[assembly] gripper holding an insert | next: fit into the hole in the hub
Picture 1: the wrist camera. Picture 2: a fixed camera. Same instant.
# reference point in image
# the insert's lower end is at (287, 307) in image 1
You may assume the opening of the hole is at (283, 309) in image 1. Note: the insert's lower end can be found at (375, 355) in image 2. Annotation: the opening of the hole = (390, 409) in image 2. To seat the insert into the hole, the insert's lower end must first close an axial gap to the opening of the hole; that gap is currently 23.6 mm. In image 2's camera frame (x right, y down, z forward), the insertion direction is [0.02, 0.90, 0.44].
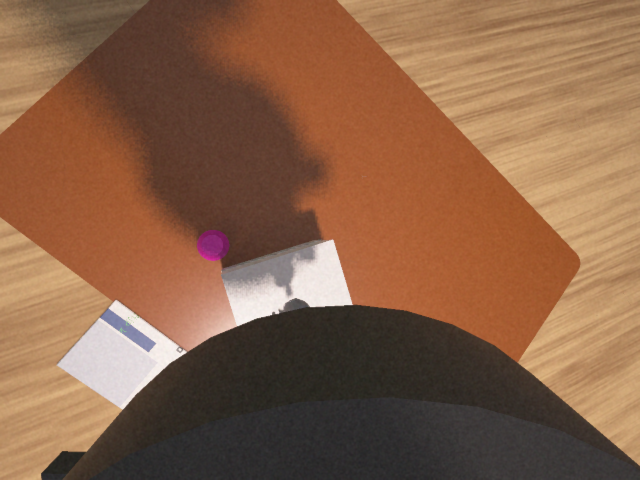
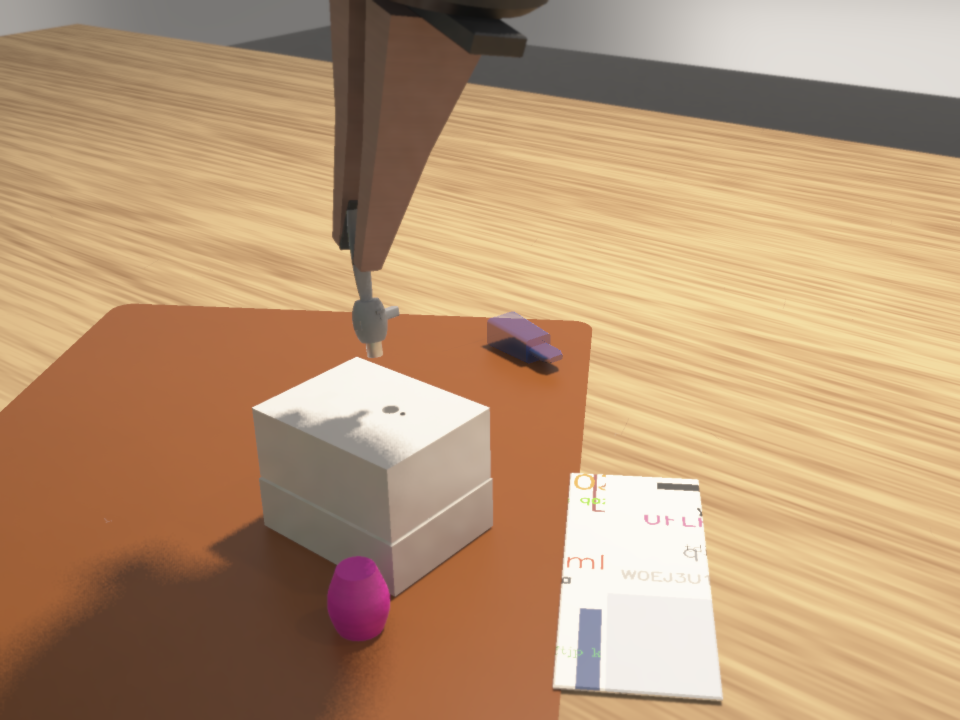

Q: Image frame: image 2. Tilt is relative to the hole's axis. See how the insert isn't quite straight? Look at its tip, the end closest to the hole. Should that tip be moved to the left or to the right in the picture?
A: Left

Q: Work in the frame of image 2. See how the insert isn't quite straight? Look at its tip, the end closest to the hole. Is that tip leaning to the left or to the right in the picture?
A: Right

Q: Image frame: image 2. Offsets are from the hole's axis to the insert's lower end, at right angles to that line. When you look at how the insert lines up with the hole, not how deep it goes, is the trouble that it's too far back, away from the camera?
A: No

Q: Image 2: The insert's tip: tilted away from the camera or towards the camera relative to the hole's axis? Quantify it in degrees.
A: 12.0° towards

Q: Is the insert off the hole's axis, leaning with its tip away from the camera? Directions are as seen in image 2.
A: No

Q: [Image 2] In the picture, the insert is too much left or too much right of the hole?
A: Too much left

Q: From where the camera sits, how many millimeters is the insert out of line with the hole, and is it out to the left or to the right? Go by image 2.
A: 4 mm, to the left
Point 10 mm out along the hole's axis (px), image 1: (286, 312)
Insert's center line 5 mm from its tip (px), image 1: (291, 308)
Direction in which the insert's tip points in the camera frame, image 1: [-0.45, 0.00, 0.89]
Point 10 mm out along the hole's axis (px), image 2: (388, 384)
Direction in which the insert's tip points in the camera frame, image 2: [0.13, 0.96, 0.25]
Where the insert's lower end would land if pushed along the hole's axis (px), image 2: (379, 415)
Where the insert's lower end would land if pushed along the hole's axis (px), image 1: (281, 300)

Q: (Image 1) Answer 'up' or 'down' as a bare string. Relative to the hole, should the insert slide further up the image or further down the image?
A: down
